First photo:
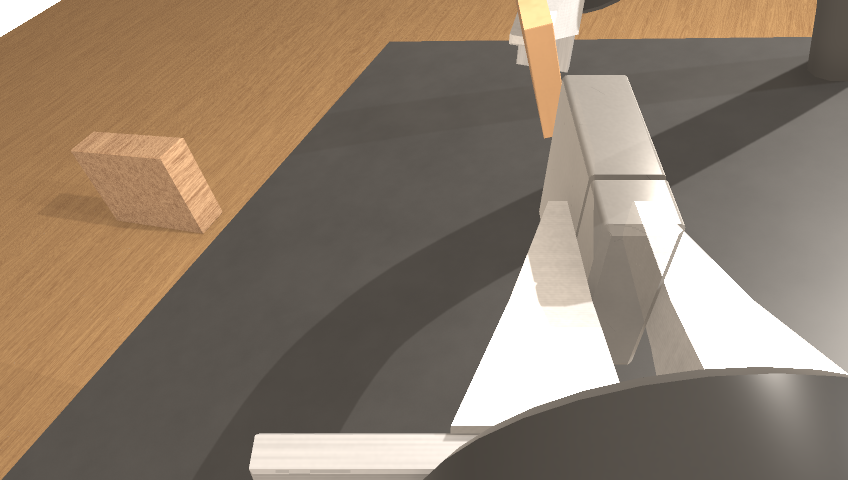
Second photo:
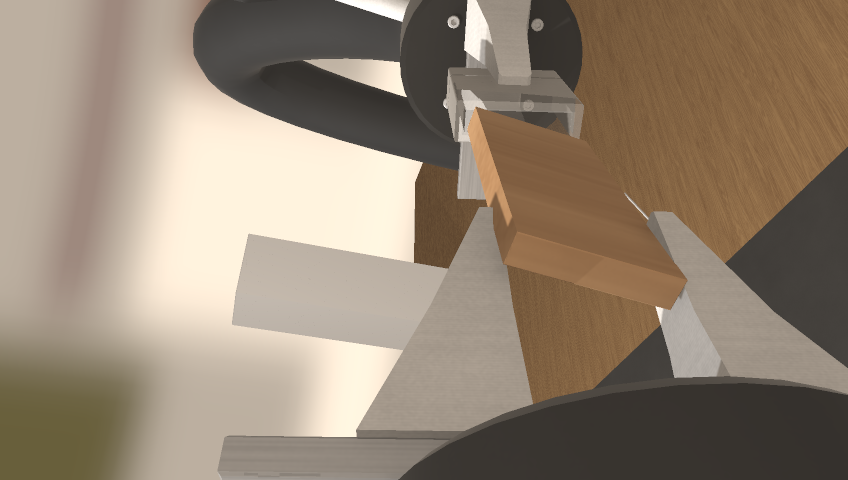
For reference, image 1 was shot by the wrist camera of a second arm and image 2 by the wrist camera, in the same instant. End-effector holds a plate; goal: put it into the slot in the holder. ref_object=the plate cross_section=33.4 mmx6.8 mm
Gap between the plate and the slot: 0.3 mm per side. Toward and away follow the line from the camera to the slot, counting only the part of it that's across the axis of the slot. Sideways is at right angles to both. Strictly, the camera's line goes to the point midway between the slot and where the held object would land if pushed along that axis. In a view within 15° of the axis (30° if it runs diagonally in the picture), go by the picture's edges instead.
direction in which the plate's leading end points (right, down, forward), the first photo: [0.00, 0.72, -0.69]
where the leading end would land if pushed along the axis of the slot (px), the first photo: (562, 144)
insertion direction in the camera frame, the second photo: [-0.02, -0.46, 0.89]
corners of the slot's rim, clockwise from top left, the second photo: (466, 110), (573, 113), (569, 135), (464, 132)
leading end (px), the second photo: (526, 134)
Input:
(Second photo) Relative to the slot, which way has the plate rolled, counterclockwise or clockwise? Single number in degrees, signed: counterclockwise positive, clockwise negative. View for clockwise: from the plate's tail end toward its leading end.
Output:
-16
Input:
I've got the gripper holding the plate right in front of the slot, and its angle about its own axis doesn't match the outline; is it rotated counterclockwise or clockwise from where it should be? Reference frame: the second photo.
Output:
It's rotated 16° clockwise from where it should be.
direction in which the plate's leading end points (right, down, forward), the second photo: [-0.02, -0.46, 0.89]
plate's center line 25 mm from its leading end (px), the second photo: (543, 167)
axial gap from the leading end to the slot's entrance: 24.4 mm
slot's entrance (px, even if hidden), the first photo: (579, 151)
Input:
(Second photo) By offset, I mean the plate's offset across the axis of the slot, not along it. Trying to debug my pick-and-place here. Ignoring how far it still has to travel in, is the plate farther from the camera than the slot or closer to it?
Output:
Closer
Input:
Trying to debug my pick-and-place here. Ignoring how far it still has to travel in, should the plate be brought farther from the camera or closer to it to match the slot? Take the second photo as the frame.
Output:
Farther
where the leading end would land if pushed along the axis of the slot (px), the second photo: (514, 110)
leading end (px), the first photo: (548, 85)
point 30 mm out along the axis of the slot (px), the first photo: (560, 79)
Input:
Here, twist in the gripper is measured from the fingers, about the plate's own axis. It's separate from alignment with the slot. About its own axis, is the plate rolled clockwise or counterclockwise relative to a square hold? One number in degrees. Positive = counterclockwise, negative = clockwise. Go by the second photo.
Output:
-16
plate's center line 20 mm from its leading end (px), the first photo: (538, 44)
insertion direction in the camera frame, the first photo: [0.00, 0.72, -0.69]
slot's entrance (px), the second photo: (518, 123)
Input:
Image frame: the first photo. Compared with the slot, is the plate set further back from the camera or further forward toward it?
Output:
Further forward
